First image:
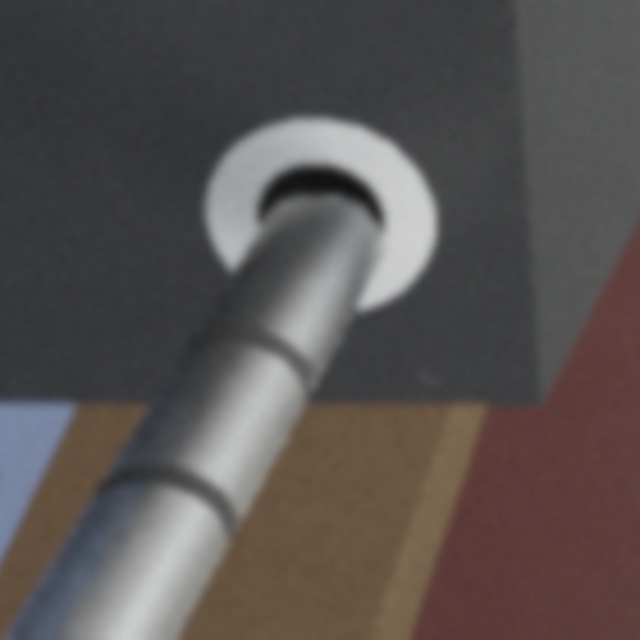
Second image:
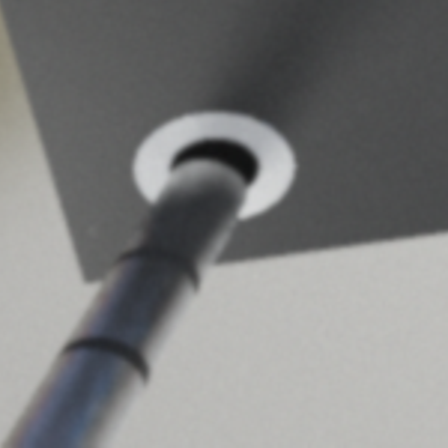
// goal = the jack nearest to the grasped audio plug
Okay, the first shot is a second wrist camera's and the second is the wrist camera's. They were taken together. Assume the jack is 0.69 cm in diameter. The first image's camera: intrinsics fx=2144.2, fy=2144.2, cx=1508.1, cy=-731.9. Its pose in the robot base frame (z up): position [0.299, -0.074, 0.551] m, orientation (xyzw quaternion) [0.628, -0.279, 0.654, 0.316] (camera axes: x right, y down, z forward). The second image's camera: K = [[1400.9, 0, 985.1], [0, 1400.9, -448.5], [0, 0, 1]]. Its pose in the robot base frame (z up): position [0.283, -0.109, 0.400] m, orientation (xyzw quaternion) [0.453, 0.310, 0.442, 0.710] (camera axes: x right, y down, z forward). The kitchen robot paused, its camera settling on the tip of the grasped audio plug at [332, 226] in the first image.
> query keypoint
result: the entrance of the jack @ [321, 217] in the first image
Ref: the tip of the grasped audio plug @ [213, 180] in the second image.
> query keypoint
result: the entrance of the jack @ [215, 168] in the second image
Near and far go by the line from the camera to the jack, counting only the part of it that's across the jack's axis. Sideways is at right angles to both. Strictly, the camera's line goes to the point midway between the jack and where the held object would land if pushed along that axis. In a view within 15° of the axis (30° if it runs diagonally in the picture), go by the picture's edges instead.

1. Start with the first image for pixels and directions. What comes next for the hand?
Swing the grasped audio plug's rear end 6° left and 8° toward the camera, pivoting on its leading end. Move the grasped audio plug 0.8 mm left. Then guide it straight in.

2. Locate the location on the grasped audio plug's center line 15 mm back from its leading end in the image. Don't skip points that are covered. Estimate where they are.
[183, 481]

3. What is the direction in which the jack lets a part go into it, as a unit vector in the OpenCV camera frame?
[-0.05, -0.23, 0.97]

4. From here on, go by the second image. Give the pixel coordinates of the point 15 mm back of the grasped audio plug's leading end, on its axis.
[115, 348]

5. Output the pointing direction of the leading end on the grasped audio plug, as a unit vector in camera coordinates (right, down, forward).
[-0.03, -0.40, 0.92]

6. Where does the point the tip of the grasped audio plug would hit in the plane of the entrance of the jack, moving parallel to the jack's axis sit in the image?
[215, 175]

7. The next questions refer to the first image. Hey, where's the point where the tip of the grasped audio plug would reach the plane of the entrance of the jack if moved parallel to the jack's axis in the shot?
[337, 219]

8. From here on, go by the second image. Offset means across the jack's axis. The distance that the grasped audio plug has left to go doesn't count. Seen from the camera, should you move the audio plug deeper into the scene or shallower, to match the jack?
Shallower

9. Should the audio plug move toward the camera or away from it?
toward
